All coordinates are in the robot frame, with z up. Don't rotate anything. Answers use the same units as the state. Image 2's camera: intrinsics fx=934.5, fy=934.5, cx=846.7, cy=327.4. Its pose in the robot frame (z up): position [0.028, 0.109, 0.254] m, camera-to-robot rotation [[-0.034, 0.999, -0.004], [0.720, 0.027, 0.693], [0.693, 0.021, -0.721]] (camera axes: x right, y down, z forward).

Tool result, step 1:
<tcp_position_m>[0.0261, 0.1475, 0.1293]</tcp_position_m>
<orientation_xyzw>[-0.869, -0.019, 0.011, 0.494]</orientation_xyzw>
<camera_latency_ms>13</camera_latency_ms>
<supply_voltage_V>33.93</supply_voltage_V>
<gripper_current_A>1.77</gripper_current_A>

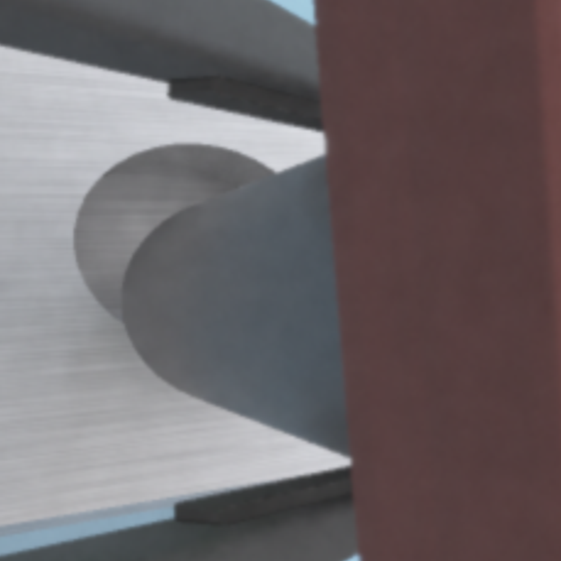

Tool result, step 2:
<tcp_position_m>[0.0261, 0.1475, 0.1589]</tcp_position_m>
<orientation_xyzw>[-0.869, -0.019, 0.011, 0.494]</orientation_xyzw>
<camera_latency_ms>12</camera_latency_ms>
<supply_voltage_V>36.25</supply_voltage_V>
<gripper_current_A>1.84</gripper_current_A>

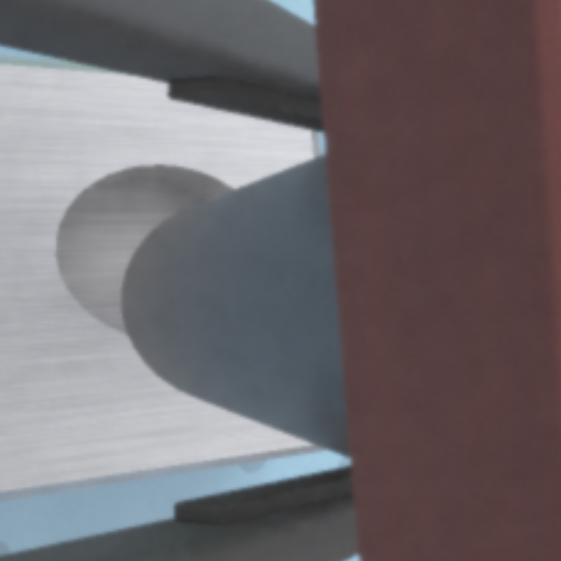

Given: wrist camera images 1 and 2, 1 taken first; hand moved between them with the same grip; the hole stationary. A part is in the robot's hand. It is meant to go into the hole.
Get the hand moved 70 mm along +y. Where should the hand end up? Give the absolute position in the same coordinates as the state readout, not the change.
[0.0261, 0.2175, 0.1589]

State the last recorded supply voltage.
36.25 V
